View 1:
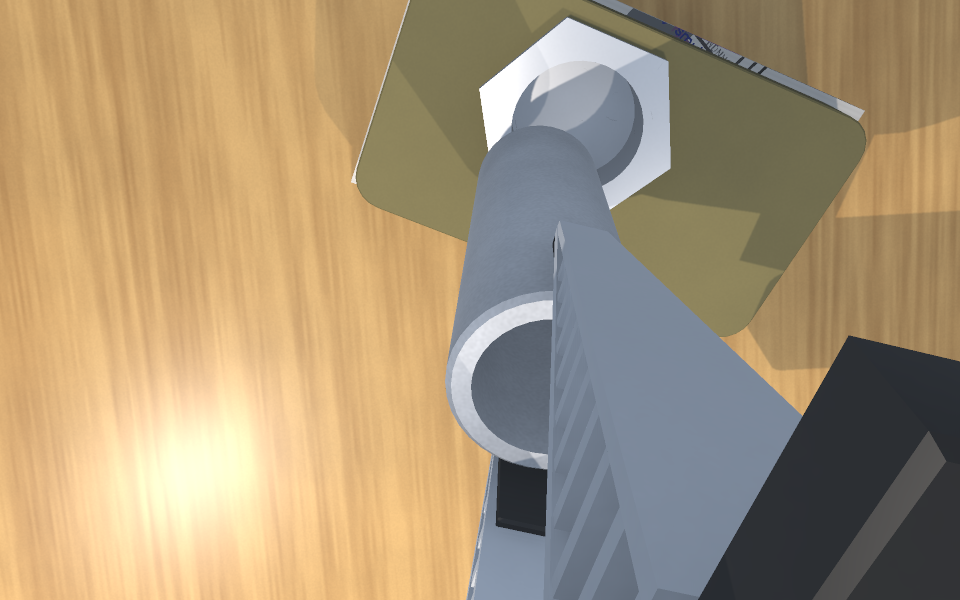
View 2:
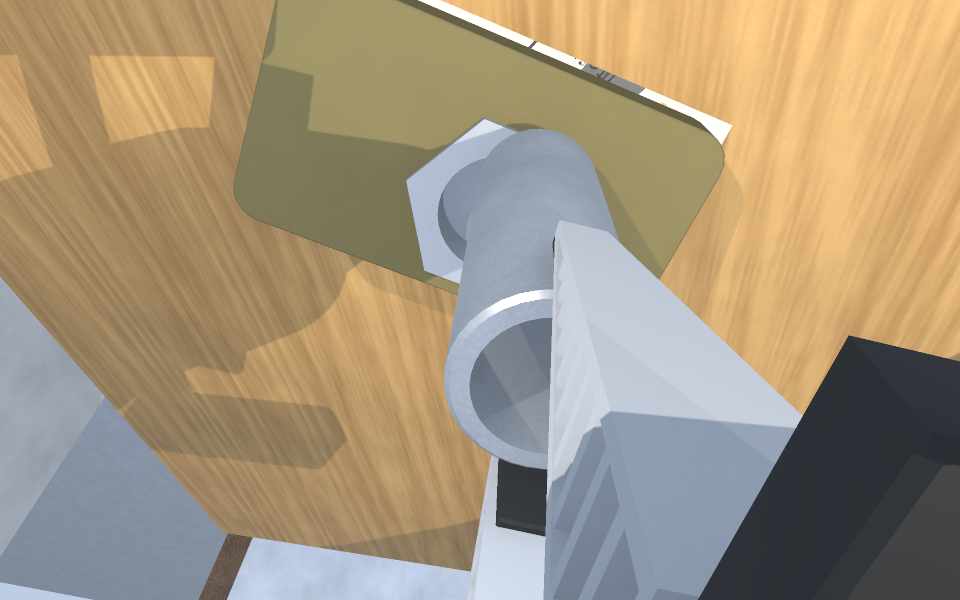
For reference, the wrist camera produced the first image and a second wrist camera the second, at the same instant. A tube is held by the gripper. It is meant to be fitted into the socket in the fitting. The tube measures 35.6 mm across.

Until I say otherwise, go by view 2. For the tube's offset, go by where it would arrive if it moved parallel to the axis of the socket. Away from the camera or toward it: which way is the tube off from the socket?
toward

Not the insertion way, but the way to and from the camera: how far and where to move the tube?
13.7 mm farther from the camera

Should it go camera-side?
No.

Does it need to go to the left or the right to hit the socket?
left
